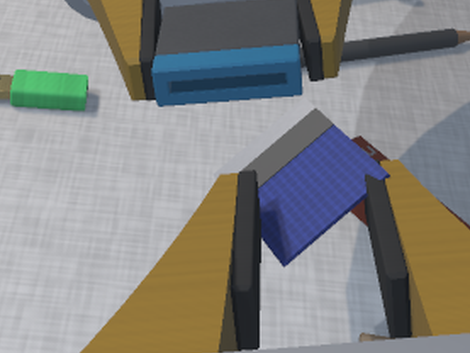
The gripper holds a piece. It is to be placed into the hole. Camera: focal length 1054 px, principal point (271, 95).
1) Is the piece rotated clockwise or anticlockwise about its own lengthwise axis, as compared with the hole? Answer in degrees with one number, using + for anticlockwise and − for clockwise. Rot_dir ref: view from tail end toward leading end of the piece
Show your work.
Across its leading end, its midline runs from (214, 177) to (306, 99)
Matched to the hole, that would run from (204, 153) to (315, 123)
So it's rolled about 28° anticlockwise
Answer: 28
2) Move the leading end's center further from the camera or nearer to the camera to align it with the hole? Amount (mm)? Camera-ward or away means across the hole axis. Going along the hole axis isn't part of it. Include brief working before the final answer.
Leading end at (260, 138), hole at (227, 83)
Gap along the axis ≈ 13.8 mm
Pushed straight in, it lands at (261, 91)
Its miss has a component of 5.9 px further from the camera
Scale that way ≈ 5.66 px/mm
Offset = 5.9 / 5.66 = 1.0 mm
Answer: 1.0 mm nearer
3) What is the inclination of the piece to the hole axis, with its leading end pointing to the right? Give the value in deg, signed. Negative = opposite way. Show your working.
Leading end at (260, 138)
20 mm back along its center line: (317, 199)
If it were straight, that would be at (259, 221)
The difference has a component of 56.9 px to the right
At about 7.86 px/mm, that's 56.9 / 7.86 = 7.2 mm
Its tail end leans asin(7.2 / 20) = 21° that way, so its leading end points to the left
Answer: -21
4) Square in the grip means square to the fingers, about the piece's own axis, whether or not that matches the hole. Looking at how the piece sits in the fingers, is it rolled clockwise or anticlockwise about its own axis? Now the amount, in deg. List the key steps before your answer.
Across its leading end, its midline runs from (214, 177) to (306, 99)
Square in the fingers, that would run from (203, 152) to (315, 123)
So it's rolled about 29° anticlockwise
Answer: 29° anticlockwise
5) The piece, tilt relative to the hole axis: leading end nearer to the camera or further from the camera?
further
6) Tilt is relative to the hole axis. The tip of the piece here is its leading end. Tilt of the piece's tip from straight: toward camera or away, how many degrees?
Away, 8°
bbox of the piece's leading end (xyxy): [212, 97, 307, 179]
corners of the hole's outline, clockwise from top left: (168, 83), (285, 73), (286, 84), (169, 94)
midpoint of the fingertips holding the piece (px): (311, 191)
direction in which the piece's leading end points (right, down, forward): [-0.37, -0.36, 0.86]
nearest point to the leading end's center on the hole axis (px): (224, 130)
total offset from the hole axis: 5.3 mm
